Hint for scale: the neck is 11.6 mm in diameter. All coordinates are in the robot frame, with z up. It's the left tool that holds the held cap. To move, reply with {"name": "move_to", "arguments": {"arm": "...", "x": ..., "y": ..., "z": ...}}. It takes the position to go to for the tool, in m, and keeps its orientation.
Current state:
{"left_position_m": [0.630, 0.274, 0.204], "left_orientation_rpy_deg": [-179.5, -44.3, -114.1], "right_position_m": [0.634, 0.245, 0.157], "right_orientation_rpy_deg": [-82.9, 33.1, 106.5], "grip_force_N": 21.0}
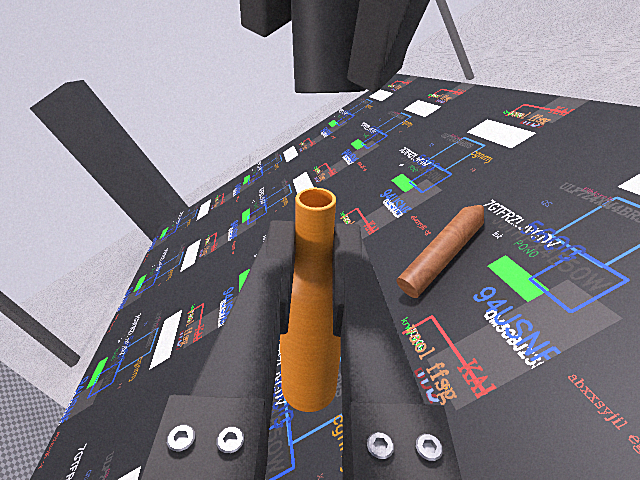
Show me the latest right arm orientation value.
[-82.9, 33.1, 106.5]
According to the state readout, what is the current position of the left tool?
[0.630, 0.274, 0.204]
